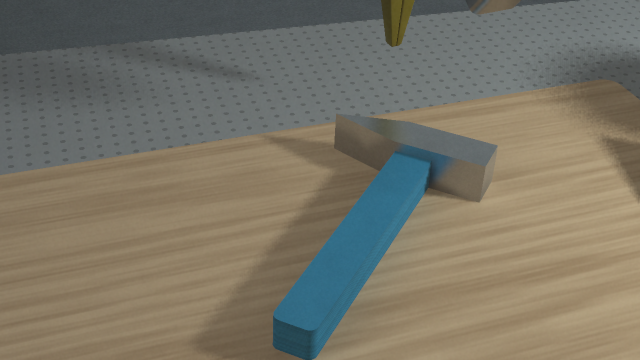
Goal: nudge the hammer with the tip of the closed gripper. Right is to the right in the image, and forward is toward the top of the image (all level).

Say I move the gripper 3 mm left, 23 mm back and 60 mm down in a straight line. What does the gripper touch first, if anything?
The table
